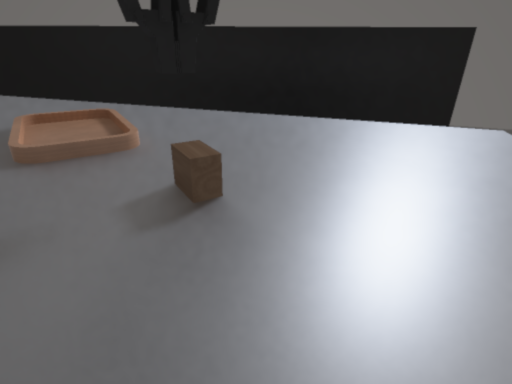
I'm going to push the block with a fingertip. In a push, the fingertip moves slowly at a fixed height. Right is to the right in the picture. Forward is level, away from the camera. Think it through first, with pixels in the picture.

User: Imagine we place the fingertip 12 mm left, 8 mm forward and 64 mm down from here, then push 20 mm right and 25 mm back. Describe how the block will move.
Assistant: Center of mass: (196, 169)
Path: (170, 160) to (191, 172)
The line of the push goes through the center of mass.
That leaves almost no lever to turn it.
Answer: It slides along with almost no turn.
